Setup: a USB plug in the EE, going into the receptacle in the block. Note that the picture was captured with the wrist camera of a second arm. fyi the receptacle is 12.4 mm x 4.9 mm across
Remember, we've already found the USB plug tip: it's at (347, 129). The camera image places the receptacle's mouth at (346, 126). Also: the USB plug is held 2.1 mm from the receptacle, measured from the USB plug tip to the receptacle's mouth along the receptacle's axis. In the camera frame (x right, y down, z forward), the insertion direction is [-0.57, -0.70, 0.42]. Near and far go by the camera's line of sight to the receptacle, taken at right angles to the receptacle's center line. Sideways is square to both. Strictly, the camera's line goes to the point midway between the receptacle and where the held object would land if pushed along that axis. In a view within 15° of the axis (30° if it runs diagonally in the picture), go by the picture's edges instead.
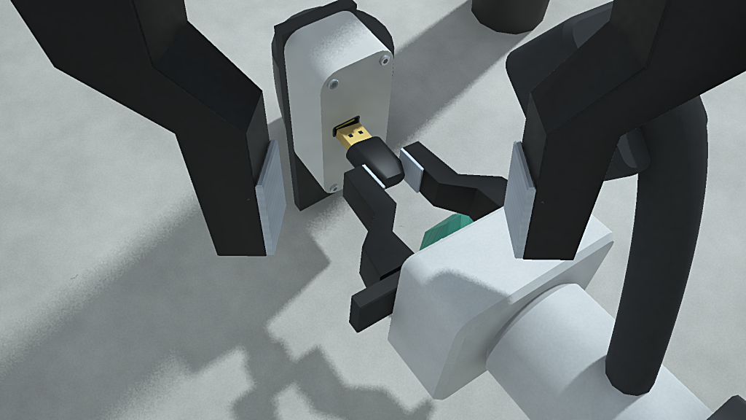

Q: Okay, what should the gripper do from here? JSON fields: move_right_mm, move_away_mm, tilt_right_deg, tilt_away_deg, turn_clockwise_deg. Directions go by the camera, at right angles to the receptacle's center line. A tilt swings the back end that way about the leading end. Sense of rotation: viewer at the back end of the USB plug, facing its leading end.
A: {"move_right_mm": 0.5, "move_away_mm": 0.6, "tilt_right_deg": 0, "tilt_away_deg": 1, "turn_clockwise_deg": -12}

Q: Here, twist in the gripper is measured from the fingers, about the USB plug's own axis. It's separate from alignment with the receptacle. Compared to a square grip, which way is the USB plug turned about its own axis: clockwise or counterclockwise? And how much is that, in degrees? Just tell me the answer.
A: Clockwise, 5°
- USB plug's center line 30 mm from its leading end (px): (387, 175)
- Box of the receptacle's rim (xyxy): [334, 116, 358, 135]
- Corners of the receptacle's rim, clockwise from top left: (334, 128), (358, 116), (357, 124), (334, 135)
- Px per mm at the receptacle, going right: 2.3
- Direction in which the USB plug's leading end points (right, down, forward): [-0.57, -0.69, 0.45]
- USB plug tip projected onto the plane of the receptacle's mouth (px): (344, 126)
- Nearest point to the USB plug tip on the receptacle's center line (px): (348, 129)
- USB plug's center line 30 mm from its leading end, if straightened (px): (387, 176)
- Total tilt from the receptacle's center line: 1°
